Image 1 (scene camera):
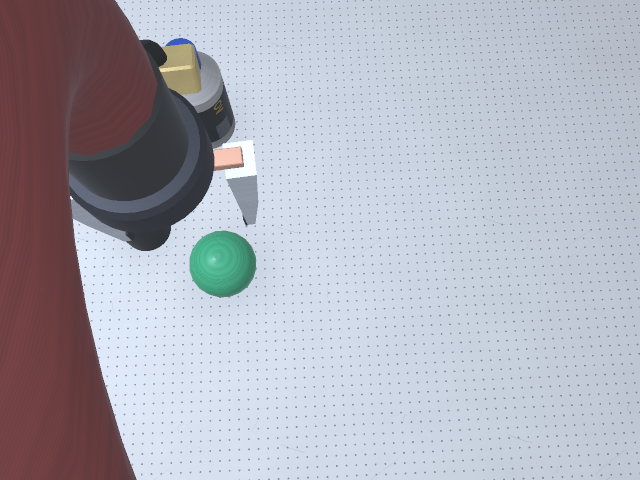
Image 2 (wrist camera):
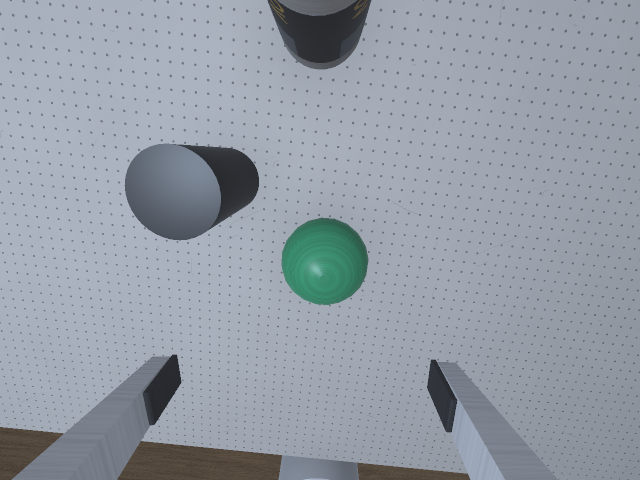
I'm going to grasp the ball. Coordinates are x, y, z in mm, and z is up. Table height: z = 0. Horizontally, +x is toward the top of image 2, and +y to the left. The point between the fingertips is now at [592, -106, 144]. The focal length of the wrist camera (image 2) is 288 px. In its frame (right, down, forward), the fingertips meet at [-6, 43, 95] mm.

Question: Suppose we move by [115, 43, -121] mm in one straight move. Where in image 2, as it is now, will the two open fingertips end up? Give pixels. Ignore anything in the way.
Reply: [180, 75] and [311, 75]

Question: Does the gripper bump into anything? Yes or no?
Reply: Yes

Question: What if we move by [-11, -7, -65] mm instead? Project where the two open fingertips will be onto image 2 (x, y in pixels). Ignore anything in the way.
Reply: [251, 301] and [398, 304]

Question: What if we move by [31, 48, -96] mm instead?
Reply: [172, 216] and [303, 217]

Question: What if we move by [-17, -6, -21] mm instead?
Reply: [225, 367] and [422, 371]

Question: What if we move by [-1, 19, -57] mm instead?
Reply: [196, 292] and [353, 294]

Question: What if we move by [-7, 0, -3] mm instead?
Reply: [187, 377] and [423, 382]

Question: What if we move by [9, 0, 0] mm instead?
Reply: [176, 344] and [431, 349]

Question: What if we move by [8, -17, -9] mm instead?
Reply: [238, 331] and [471, 335]

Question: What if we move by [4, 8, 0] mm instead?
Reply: [155, 358] and [406, 363]
